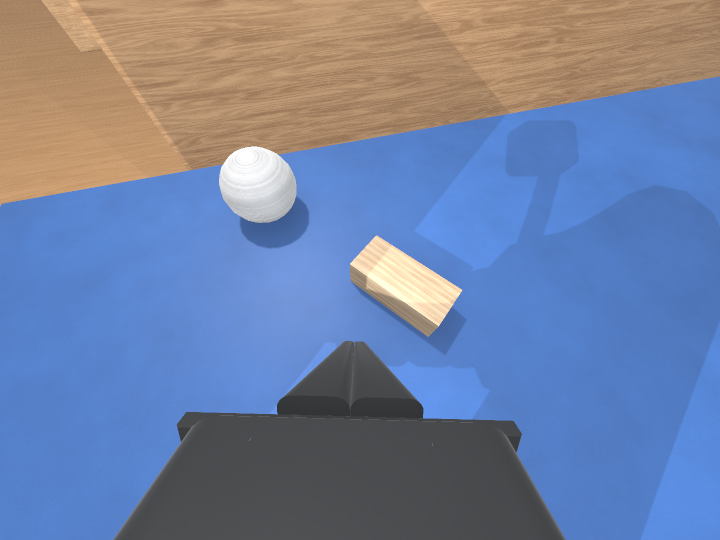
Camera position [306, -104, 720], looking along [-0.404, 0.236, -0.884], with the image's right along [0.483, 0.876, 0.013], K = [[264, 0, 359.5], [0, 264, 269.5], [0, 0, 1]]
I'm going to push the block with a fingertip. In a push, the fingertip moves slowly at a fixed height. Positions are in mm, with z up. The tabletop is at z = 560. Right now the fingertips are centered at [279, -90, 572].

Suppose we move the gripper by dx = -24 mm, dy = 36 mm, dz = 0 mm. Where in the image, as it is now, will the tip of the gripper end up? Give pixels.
[387, 283]

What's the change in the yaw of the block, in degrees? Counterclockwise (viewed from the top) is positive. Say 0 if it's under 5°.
-16
